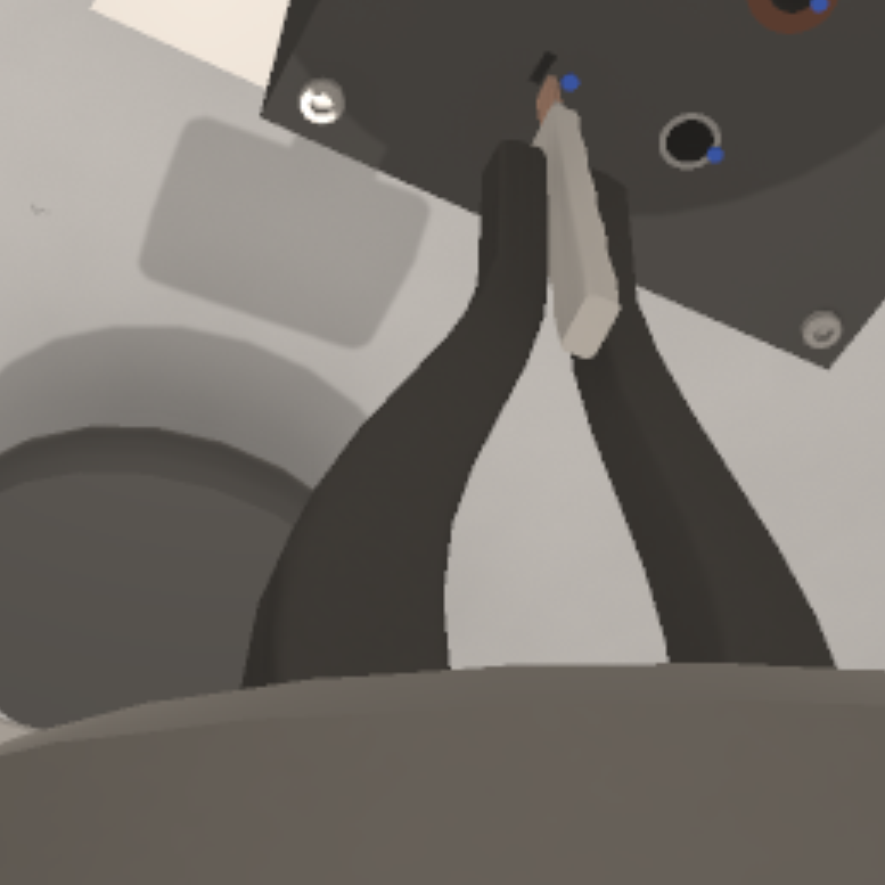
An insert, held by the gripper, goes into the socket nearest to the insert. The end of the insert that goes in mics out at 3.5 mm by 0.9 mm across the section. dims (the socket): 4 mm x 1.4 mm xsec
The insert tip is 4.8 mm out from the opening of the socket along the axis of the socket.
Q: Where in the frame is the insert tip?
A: (545, 86)
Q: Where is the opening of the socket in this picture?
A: (542, 68)
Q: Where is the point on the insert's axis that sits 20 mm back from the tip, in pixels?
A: (559, 162)
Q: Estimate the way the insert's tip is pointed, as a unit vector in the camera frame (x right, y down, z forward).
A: [-0.06, -0.45, 0.89]
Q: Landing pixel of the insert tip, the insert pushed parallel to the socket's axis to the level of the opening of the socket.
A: (542, 68)
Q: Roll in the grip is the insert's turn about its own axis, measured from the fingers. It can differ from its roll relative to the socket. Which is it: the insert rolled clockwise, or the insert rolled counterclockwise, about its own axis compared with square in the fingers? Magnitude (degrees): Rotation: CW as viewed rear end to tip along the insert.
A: Can't tell exactly from this view: somewhere between 19° clockwise and 10° counterclockwise. A closer look or another angle would help.
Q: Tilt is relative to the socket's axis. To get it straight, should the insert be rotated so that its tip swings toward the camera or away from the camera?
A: Toward the camera
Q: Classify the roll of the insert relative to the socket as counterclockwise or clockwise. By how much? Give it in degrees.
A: Can't tell exactly from this view: somewhere between 10° clockwise and 19° counterclockwise. A closer look or another angle would help.
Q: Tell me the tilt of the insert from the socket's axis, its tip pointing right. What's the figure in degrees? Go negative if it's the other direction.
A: 0
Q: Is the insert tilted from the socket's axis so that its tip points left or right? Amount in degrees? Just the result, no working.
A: 0°
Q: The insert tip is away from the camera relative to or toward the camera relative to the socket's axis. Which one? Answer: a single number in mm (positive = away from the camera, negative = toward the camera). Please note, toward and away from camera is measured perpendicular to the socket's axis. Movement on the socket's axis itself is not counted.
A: 0.0
